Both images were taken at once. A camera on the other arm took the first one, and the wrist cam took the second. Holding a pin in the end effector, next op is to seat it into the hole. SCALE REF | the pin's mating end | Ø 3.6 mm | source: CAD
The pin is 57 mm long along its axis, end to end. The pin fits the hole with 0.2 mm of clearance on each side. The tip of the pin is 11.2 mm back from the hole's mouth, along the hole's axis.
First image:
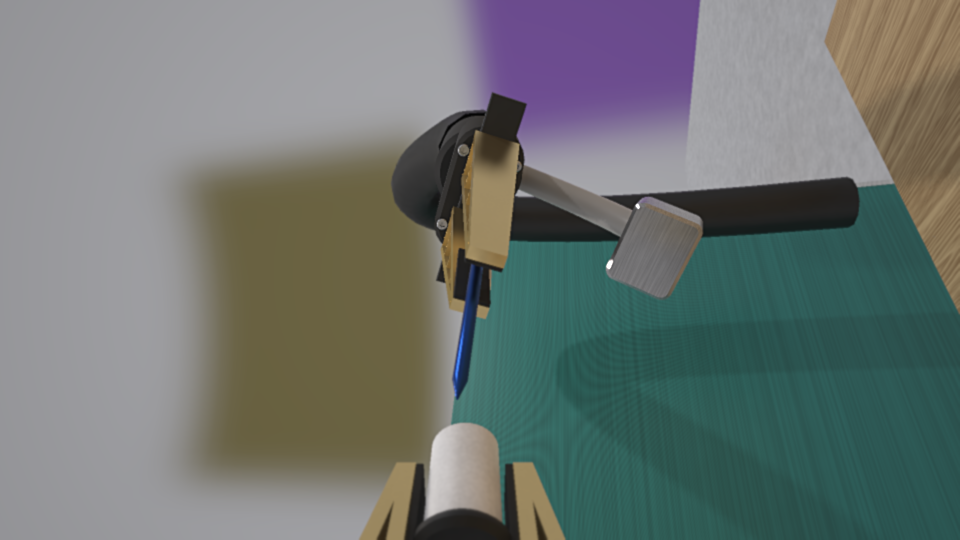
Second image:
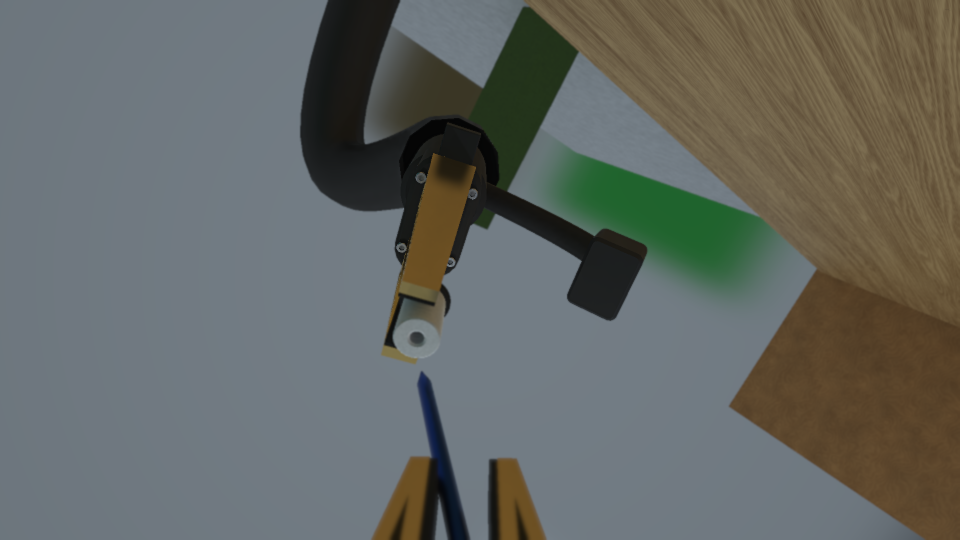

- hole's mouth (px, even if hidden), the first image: [465, 447]
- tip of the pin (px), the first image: [457, 399]
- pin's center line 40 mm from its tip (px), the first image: [473, 286]
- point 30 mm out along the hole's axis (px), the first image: [467, 362]
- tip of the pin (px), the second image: [421, 371]
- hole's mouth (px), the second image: [416, 338]
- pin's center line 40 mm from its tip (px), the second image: [448, 493]
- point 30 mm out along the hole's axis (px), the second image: [400, 411]
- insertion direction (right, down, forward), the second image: [0.01, -0.41, 0.91]
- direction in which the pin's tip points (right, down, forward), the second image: [-0.22, -0.38, 0.90]
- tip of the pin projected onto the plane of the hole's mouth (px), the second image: [426, 347]
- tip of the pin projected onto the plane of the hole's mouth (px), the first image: [455, 435]
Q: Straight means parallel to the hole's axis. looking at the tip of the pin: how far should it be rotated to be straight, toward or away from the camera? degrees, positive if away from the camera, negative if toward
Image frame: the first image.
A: -13°
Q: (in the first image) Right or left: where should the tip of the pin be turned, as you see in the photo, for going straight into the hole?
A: right
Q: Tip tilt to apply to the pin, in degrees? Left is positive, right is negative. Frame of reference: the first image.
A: -4°
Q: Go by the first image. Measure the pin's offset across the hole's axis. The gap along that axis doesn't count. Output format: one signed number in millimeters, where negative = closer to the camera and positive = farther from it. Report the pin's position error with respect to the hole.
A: -3
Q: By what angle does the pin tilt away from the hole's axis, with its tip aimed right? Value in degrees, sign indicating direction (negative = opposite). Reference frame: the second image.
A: -13
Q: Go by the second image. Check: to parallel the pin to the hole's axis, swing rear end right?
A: no
